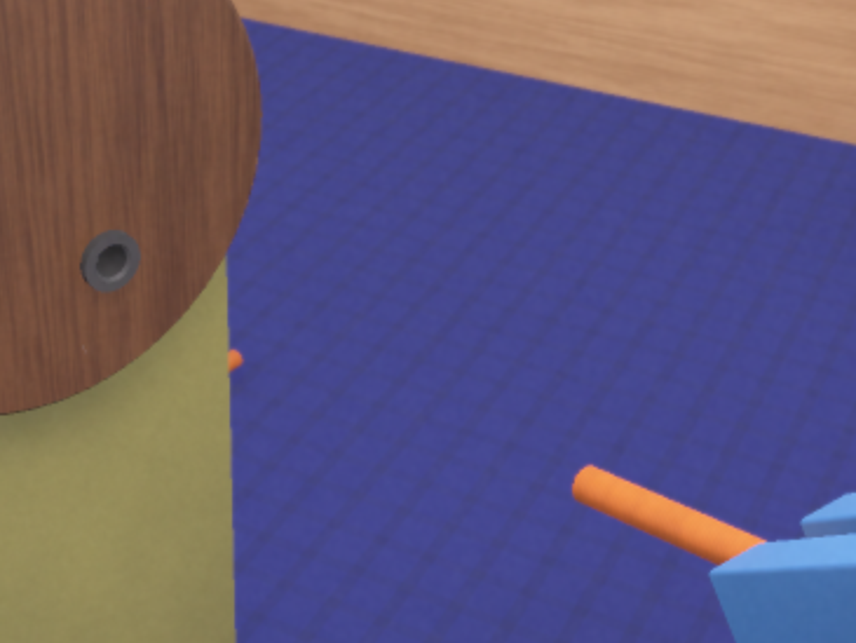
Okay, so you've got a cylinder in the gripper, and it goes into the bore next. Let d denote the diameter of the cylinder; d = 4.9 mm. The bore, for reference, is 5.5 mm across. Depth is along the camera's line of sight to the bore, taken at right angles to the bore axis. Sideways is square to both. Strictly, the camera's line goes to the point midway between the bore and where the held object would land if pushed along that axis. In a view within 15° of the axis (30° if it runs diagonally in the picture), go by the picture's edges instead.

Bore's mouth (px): x=113, y=263
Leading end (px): x=582, y=482
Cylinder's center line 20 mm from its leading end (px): x=716, y=542
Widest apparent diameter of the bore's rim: 35 px
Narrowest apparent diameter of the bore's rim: 27 px
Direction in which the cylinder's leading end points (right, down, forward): [-0.65, -0.29, 0.70]
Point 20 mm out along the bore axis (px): x=181, y=318
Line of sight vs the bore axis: 40.2 degrees
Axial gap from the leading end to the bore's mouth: 82 mm
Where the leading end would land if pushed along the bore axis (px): x=225, y=228

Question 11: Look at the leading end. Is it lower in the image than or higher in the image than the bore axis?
Higher

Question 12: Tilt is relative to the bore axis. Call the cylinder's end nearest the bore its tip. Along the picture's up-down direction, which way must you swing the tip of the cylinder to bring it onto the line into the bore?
Upward

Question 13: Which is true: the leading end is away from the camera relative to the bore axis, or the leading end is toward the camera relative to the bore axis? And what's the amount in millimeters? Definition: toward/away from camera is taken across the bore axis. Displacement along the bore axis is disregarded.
Away, 15 mm

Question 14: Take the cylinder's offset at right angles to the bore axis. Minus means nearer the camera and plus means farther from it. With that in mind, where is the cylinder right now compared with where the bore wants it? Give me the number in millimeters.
+15 mm
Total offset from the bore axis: 21 mm
